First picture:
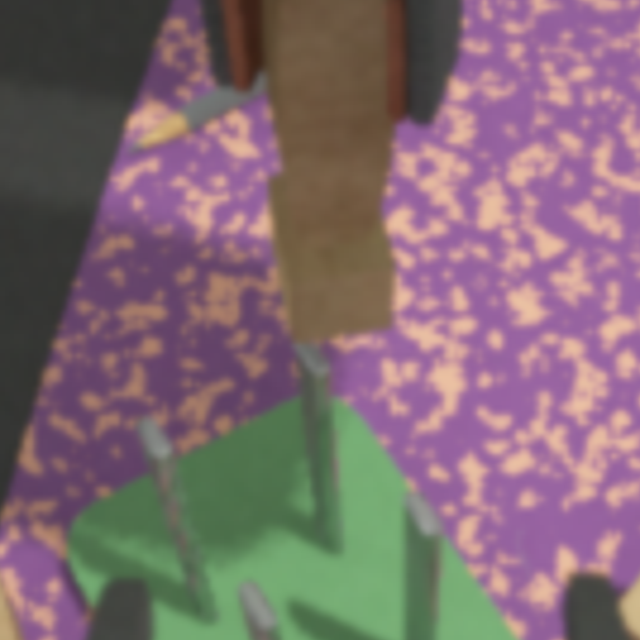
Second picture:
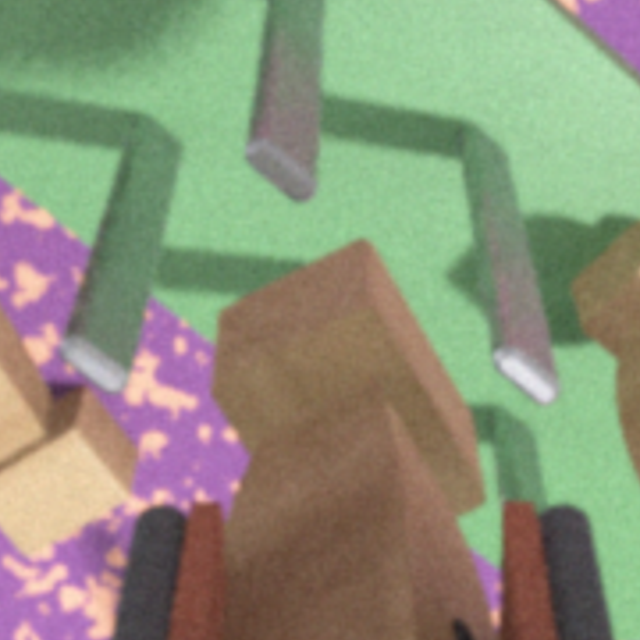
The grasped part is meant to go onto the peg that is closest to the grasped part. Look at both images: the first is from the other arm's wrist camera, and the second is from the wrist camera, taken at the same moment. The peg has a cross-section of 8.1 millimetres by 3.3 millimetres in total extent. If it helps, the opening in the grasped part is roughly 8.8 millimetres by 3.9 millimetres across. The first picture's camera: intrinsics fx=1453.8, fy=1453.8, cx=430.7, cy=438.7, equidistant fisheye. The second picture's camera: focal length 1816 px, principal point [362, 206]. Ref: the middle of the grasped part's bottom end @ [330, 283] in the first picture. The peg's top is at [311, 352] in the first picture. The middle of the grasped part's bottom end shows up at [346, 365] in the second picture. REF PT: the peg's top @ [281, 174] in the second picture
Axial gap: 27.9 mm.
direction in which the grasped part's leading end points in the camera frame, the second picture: [-0.03, -0.36, 0.93]
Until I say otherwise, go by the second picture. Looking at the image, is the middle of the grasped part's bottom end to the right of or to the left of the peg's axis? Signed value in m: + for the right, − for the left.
0.0064
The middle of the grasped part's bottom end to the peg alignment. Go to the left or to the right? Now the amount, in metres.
0.0064 m left
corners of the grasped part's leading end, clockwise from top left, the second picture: [213, 311], [367, 232], [475, 418], [326, 491]
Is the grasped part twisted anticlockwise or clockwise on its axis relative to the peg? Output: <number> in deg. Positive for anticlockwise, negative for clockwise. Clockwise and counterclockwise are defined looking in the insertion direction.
-19
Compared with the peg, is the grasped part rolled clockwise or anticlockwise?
clockwise
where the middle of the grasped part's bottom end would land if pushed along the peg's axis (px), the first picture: [338, 391]
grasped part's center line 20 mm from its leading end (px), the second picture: [352, 489]
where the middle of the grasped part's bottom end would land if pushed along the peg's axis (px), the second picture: [346, 230]
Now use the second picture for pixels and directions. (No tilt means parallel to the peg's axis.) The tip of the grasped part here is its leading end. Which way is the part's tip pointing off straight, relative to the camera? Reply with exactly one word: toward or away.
away
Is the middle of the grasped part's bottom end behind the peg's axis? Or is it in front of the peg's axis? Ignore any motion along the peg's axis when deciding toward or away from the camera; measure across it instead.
behind
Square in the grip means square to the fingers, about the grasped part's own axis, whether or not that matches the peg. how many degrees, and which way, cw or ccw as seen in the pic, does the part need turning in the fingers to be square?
28° cw
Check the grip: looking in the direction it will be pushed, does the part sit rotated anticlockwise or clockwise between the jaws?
It sits rotated anticlockwise between the jaws.
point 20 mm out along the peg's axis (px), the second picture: [273, 261]
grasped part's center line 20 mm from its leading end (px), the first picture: [329, 187]
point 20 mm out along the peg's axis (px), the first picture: [304, 275]
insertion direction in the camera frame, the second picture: [-0.01, -0.38, 0.92]
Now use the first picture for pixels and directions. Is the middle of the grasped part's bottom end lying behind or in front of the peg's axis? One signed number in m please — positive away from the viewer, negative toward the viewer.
-0.0076
